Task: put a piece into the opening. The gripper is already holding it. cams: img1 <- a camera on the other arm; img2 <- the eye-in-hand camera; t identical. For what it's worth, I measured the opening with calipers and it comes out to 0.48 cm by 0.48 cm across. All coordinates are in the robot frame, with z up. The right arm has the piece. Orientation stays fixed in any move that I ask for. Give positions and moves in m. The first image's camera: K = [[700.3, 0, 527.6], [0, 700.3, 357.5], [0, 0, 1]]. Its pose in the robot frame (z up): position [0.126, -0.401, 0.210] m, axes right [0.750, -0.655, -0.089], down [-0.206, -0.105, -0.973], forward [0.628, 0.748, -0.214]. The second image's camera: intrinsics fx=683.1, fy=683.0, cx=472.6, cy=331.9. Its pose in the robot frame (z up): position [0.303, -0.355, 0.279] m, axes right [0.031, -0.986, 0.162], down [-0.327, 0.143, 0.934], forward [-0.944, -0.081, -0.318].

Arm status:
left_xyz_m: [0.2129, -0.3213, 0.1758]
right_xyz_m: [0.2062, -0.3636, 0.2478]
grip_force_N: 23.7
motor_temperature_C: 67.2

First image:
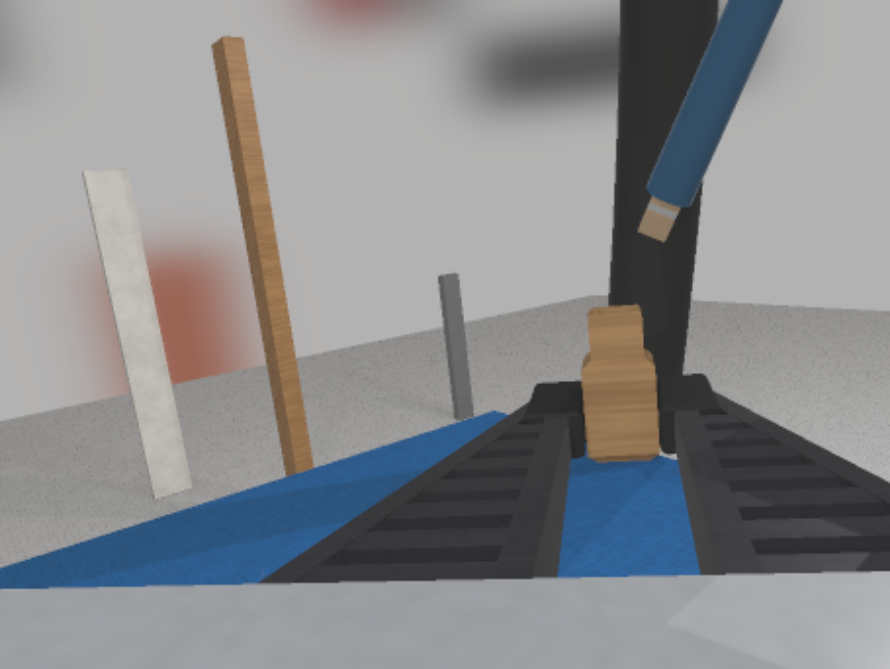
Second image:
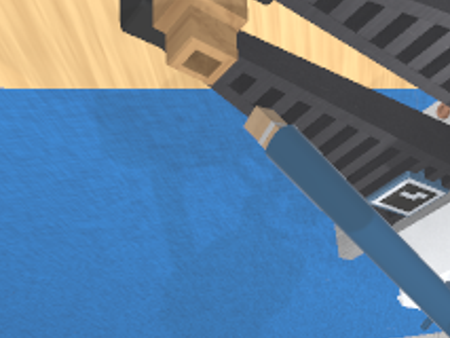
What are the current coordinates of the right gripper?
[0.2062, -0.3636, 0.2478]

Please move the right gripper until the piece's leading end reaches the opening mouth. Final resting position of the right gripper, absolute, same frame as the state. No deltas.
[0.2063, -0.3550, 0.2357]
